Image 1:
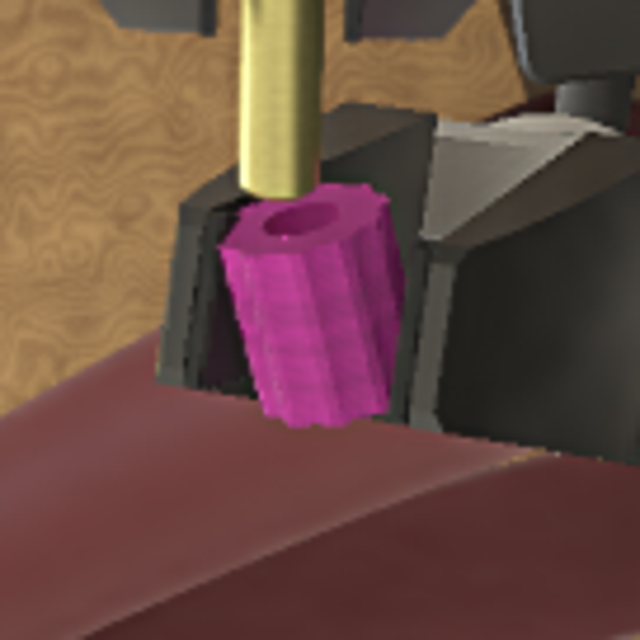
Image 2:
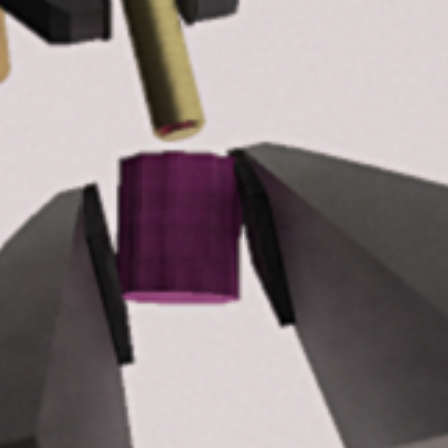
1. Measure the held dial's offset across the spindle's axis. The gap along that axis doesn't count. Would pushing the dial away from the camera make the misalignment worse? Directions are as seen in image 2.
No
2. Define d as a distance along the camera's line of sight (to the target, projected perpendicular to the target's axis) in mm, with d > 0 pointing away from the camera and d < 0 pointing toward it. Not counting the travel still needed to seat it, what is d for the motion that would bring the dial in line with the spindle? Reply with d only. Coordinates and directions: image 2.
3
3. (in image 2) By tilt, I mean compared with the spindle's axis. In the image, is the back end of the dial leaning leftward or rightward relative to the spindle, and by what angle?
Leftward, 14.9°
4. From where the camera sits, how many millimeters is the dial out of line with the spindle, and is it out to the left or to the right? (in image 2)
1 mm, to the left
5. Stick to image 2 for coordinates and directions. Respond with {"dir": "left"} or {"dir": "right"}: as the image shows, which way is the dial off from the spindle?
{"dir": "left"}
